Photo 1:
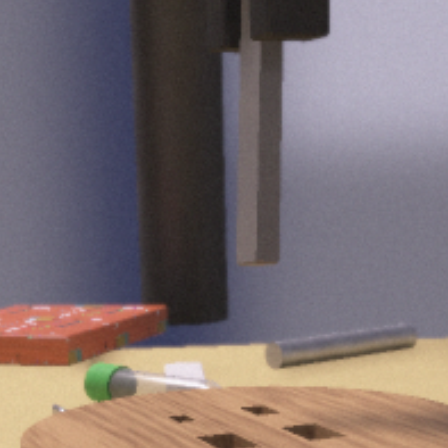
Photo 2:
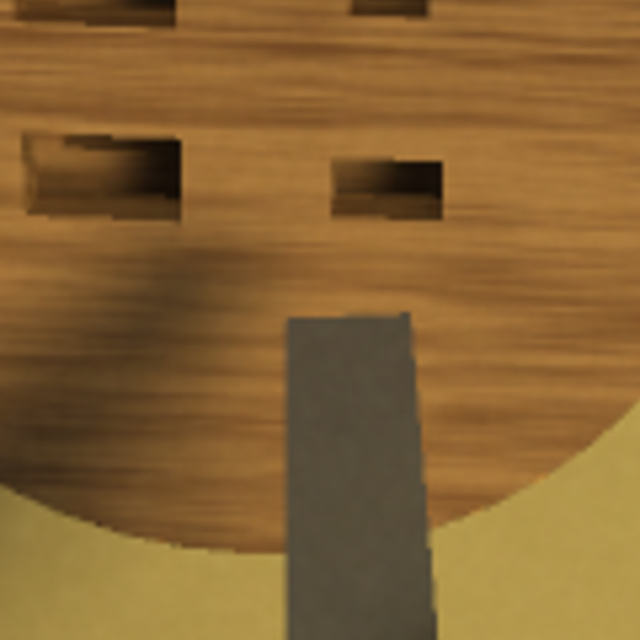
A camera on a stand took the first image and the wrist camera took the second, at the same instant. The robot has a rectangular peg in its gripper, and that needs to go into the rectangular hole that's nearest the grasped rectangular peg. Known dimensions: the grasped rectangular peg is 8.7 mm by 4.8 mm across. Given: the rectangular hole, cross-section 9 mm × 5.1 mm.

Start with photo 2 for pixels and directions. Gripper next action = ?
Swing the rectangular peg's rear end 7.0° left and 4.5° to the near side, pivoting on its leading end. Roll it 2.6° clockwise, as seen from its rear end. Shift the rectangular peg 0.6 mm right. Then push it straight in.
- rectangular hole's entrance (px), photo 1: (260, 410)
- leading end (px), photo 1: (257, 264)
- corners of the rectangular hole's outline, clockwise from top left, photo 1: (239, 407), (262, 405), (281, 412), (257, 415)
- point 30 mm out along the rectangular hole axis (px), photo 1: (255, 256)
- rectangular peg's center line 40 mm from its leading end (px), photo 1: (261, 55)
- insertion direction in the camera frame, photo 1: [0.03, 0.99, 0.13]
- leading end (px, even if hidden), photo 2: (349, 342)
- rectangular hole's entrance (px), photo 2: (386, 189)
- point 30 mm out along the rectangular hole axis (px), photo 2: (356, 352)
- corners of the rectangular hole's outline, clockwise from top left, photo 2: (330, 157), (443, 162), (442, 221), (330, 216)
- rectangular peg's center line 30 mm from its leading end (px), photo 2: (360, 604)
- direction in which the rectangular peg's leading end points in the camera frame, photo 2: [-0.10, -0.52, 0.85]
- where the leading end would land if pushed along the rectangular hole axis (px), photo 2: (379, 188)
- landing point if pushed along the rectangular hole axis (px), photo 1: (261, 410)
